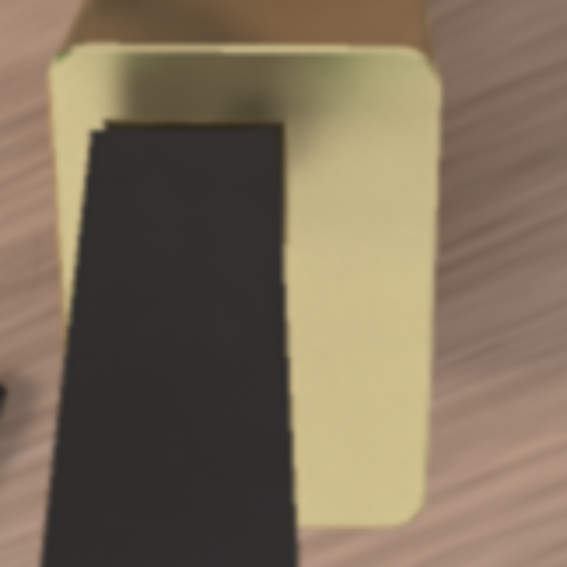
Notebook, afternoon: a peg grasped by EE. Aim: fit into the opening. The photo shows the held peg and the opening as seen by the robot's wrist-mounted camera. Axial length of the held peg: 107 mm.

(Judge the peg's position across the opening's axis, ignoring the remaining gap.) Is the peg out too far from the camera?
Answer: No
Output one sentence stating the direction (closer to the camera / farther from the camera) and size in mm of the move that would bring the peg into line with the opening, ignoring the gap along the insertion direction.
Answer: Move it 3.8 mm farther from the camera.
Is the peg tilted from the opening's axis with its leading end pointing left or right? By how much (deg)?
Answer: left, 5°
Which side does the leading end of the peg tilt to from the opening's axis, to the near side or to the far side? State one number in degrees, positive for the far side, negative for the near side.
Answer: -9
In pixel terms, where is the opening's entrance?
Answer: (195, 184)
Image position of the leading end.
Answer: (186, 188)
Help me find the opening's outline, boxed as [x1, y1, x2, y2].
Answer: [103, 122, 285, 245]
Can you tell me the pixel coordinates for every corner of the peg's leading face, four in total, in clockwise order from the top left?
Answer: (90, 130), (278, 128), (279, 243), (98, 245)
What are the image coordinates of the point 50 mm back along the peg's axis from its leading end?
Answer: (178, 445)
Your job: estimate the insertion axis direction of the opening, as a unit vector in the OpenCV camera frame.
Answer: [0.00, -0.47, 0.88]
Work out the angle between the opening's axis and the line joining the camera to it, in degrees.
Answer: 20°
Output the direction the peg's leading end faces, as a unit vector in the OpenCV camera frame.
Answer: [-0.04, -0.61, 0.79]
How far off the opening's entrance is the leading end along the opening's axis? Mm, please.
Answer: 12.1 mm
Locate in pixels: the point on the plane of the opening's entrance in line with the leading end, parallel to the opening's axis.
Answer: (193, 154)
